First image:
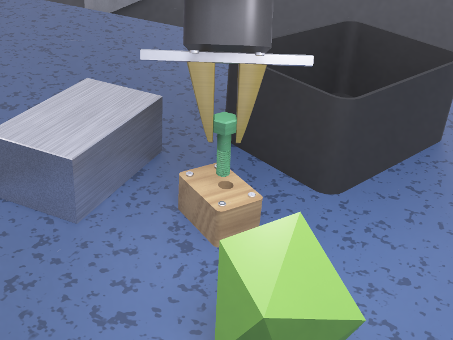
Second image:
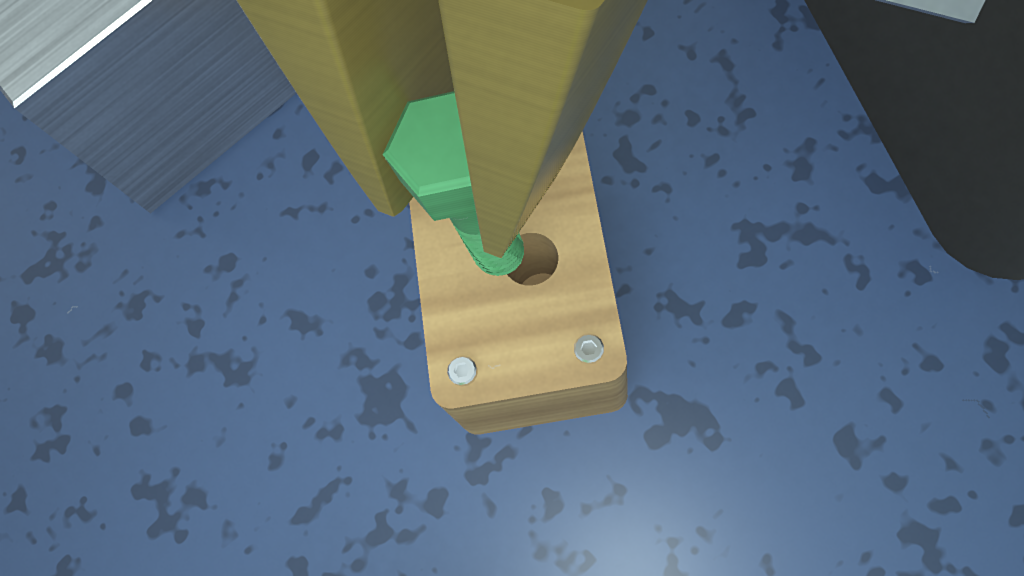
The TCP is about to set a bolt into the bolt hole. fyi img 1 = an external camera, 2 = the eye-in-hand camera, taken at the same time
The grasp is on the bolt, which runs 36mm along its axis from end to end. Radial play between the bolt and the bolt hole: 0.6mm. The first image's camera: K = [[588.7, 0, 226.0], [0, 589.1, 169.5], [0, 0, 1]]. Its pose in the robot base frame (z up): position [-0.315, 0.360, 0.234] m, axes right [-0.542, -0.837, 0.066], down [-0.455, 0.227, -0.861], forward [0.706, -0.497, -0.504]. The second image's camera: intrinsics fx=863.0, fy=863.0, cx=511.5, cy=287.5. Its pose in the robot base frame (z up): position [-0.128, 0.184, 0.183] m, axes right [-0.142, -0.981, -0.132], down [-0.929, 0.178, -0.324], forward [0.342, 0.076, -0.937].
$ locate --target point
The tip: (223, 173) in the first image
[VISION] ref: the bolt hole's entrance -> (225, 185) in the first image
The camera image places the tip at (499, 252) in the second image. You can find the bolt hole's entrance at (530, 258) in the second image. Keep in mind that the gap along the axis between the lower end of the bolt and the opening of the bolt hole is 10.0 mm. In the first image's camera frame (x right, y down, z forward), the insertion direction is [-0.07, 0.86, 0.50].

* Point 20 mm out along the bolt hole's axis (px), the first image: (228, 155)
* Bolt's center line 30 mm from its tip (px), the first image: (224, 126)
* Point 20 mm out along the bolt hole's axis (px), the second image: (514, 208)
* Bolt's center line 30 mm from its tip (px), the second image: (453, 162)
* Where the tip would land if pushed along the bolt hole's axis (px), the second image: (508, 274)
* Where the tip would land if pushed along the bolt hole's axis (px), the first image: (221, 188)
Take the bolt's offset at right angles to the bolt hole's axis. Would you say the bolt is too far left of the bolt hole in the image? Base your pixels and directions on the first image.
Yes
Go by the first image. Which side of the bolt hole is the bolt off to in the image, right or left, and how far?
Left, 2.1 mm
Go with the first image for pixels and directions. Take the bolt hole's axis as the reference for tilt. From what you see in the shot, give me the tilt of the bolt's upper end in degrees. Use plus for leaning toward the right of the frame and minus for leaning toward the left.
-2°
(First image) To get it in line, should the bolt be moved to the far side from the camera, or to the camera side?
To the far side from the camera, 3.9 mm.
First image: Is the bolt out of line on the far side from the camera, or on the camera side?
On the camera side, 3.9 mm.
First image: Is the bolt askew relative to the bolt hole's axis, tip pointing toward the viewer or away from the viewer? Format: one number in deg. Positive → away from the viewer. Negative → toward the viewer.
1
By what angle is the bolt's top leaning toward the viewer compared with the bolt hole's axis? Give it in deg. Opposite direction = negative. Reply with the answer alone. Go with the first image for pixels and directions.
1
